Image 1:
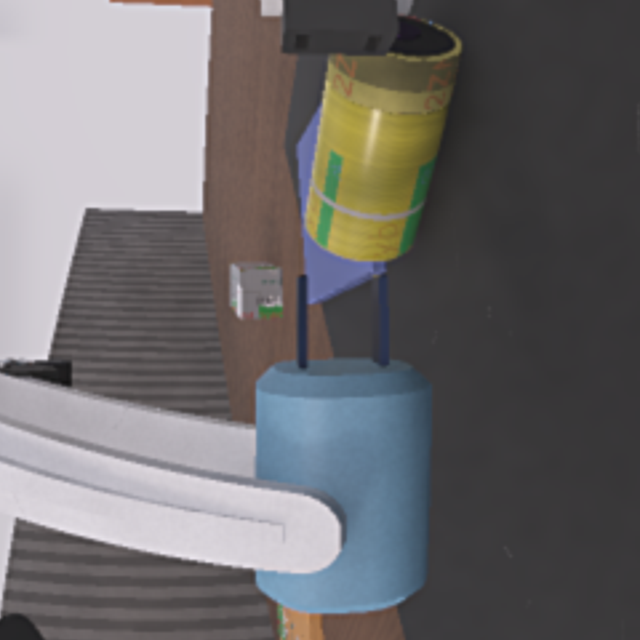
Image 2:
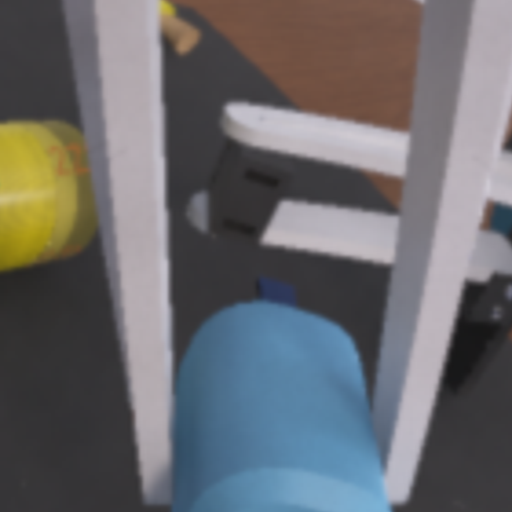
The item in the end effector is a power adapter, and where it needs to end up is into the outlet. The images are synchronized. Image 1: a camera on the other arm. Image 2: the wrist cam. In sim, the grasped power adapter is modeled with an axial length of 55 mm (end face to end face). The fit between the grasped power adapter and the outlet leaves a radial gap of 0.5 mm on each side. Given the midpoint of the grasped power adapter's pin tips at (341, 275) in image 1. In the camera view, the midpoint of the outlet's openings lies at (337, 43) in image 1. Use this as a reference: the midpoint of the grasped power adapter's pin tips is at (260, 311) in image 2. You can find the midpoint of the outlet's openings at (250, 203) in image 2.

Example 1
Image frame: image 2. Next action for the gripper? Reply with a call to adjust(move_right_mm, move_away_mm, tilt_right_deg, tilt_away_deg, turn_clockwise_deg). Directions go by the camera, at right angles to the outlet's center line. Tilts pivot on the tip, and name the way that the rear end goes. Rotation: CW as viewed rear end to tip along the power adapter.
adjust(0.0, 0.0, 0, 0, 0)
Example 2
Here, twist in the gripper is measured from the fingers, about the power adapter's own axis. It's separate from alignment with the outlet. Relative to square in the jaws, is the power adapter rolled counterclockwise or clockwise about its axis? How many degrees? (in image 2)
21° clockwise
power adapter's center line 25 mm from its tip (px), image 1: (341, 423)
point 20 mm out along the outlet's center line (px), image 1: (340, 153)
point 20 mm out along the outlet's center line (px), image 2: (254, 251)
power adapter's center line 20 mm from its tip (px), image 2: (267, 384)
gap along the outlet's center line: 40 mm
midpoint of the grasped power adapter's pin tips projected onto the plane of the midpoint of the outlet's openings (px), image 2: (249, 203)
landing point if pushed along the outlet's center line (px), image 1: (337, 43)
